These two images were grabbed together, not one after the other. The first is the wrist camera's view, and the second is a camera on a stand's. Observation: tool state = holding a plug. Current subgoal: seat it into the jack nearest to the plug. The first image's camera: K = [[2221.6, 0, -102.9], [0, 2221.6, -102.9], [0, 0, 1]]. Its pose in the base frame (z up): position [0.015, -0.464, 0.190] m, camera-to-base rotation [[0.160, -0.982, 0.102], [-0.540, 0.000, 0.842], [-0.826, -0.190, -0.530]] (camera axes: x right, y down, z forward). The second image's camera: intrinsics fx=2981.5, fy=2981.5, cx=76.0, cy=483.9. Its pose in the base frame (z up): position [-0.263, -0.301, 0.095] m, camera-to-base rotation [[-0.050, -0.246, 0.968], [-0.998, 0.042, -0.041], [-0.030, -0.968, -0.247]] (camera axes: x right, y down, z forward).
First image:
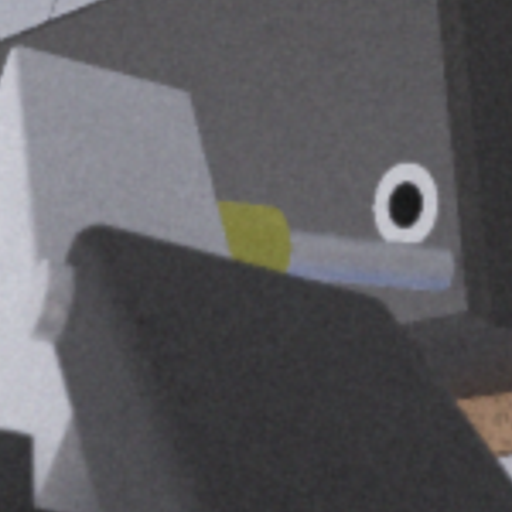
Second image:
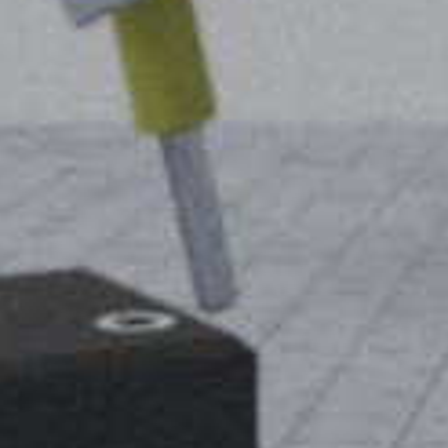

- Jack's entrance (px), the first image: (405, 205)
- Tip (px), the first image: (445, 269)
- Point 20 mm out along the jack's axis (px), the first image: (241, 178)
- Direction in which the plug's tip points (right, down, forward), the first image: [0.92, 0.14, 0.35]
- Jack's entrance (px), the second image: (135, 322)
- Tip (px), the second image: (219, 307)
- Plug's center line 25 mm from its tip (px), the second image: (160, 48)
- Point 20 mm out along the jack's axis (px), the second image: (130, 112)
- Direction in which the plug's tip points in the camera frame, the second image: [0.23, 0.93, 0.29]
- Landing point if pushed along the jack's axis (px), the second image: (219, 328)
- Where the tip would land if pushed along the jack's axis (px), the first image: (461, 271)
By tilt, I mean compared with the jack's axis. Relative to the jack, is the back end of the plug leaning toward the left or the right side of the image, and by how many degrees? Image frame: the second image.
Toward the left side, 11 degrees
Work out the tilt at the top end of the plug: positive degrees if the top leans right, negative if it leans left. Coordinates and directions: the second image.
-11°
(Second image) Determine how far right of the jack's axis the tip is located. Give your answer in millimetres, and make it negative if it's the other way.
8
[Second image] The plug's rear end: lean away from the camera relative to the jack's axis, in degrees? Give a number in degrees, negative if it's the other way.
-4
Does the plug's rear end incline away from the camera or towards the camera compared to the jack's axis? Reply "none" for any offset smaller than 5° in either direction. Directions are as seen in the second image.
none
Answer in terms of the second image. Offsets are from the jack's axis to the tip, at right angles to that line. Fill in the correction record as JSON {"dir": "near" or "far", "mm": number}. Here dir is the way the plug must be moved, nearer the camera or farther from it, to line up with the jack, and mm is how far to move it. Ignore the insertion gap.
{"dir": "far", "mm": 4}
